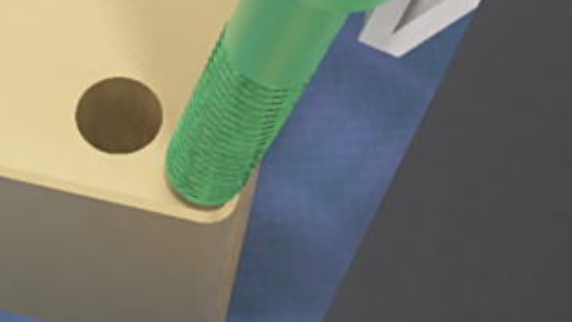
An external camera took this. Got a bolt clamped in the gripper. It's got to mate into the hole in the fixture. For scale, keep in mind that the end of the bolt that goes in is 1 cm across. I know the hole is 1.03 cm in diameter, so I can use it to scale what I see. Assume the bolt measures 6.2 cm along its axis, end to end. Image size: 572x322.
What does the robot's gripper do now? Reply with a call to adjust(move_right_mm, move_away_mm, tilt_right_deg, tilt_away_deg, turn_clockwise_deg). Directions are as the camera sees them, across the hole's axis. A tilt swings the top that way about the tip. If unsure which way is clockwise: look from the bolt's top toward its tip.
adjust(-10.2, 6.9, -10, 3, 0)
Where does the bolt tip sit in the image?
(205, 165)
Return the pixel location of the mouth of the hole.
(119, 115)
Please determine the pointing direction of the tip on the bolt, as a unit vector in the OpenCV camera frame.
[-0.14, 0.50, 0.86]
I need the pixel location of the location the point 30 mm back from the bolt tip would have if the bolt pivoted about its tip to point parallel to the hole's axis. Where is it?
(217, 30)
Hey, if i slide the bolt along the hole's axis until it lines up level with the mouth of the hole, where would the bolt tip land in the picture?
(204, 173)
